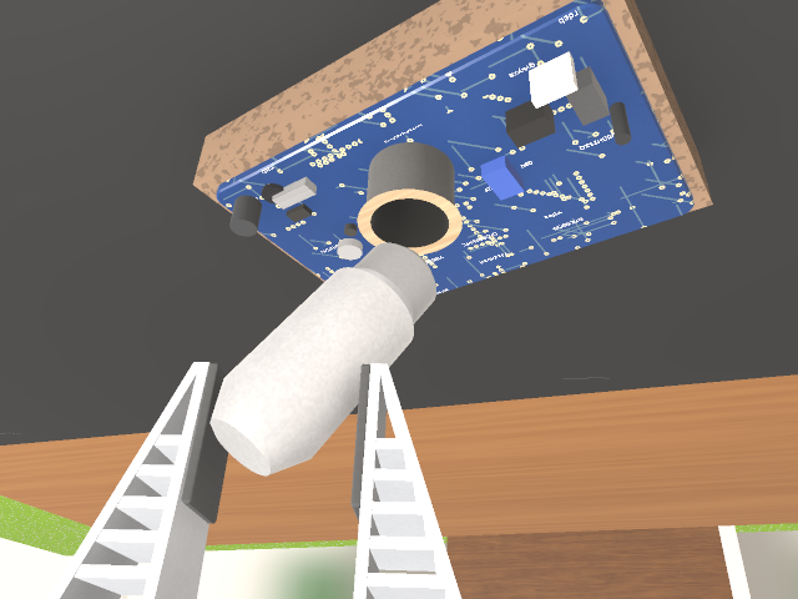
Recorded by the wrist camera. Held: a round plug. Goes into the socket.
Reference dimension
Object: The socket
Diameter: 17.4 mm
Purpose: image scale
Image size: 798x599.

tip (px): (409, 269)
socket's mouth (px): (409, 224)
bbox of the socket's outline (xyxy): [370, 198, 448, 247]
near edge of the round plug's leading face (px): (412, 250)
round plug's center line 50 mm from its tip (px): (248, 438)
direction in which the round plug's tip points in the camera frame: [0.56, -0.61, 0.56]
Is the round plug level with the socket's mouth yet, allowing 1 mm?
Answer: no
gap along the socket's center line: 10.9 mm
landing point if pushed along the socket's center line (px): (410, 228)
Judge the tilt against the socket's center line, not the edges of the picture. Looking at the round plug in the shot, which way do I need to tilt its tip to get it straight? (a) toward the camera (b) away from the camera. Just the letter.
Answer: a
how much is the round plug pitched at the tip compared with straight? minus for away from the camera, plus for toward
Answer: -10°
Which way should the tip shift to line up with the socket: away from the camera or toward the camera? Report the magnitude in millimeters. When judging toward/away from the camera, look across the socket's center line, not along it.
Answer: toward, 1.5 mm
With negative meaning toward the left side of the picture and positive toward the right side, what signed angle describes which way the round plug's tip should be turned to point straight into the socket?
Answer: -32°
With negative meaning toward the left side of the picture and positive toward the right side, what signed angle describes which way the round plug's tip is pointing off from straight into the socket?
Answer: +32°
